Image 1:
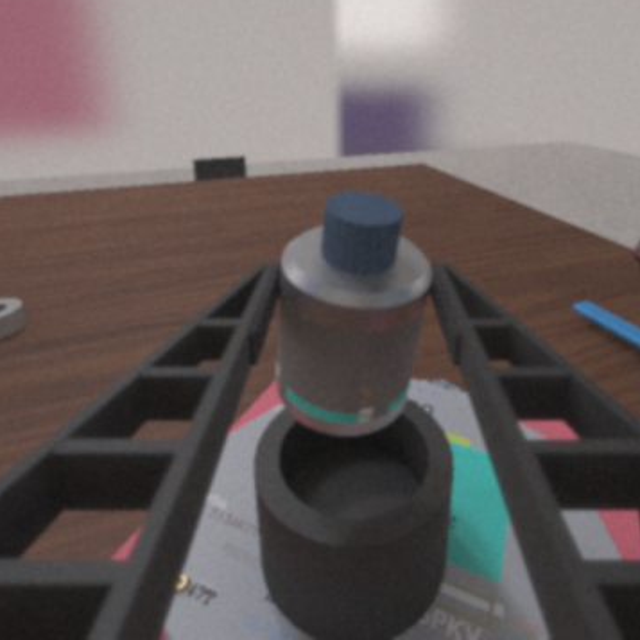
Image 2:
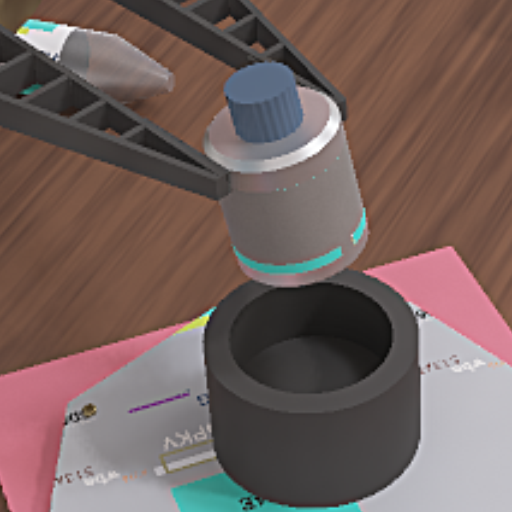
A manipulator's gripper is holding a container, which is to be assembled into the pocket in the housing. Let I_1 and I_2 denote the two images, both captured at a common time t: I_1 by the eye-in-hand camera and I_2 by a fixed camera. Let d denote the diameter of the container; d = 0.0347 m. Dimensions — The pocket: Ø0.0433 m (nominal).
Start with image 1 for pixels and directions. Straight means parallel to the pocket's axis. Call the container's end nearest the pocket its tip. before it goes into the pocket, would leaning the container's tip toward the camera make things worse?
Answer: no
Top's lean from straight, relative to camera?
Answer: 8° toward the camera.
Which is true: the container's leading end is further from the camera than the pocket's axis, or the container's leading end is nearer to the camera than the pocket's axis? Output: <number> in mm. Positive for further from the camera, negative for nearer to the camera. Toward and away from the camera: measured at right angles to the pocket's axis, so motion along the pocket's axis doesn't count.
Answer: -4.2
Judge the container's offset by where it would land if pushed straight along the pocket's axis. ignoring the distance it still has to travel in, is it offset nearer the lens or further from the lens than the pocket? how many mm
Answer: nearer the lens, 4.2 mm
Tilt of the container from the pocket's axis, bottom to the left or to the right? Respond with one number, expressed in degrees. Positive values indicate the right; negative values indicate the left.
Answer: -6
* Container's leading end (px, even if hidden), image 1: (341, 384)
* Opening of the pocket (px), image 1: (353, 450)
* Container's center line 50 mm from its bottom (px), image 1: (363, 215)
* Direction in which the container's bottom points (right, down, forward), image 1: [-0.11, 0.90, 0.42]
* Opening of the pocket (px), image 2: (310, 336)
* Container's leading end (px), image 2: (303, 247)
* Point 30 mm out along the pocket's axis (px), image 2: (305, 248)
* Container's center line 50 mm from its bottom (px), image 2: (260, 89)
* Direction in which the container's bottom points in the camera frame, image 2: [0.22, 0.79, 0.57]
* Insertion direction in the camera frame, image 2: [0.05, 0.80, 0.60]
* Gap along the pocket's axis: 25.8 mm
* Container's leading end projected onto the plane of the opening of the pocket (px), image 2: (308, 322)
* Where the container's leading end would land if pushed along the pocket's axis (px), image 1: (342, 462)
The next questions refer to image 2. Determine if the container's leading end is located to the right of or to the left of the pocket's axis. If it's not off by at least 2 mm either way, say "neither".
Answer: neither
